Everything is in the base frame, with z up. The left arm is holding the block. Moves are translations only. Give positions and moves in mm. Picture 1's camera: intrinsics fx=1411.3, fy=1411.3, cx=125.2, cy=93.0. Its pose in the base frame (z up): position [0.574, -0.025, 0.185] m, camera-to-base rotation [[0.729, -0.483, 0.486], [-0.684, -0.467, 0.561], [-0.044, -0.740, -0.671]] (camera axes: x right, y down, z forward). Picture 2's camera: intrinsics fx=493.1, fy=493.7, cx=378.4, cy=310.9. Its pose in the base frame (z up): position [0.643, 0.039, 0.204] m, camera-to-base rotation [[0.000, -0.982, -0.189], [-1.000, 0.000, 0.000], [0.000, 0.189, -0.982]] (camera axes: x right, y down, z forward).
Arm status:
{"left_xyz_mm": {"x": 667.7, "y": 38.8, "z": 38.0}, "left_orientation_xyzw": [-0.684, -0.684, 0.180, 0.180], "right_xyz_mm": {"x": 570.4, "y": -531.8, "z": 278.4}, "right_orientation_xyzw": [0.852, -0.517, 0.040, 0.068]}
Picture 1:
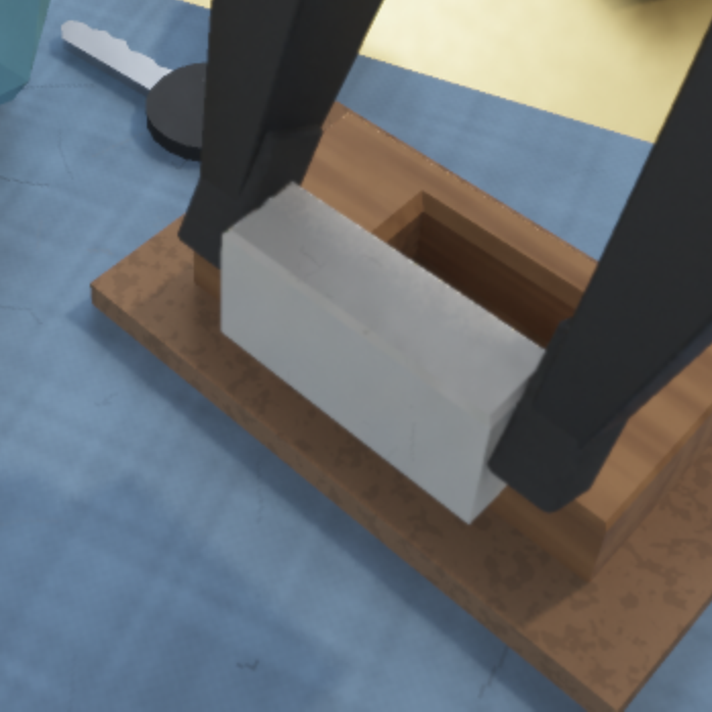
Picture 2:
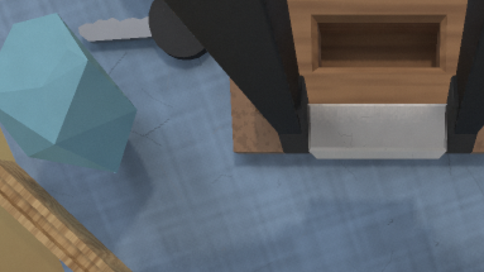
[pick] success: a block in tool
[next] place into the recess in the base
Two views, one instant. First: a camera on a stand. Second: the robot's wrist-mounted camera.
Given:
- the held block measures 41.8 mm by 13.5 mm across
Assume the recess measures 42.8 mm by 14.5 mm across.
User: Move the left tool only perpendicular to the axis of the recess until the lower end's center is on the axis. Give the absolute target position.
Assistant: {"x": 700.2, "y": 38.4, "z": 38.0}

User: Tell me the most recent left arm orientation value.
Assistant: [-0.684, -0.684, 0.180, 0.180]
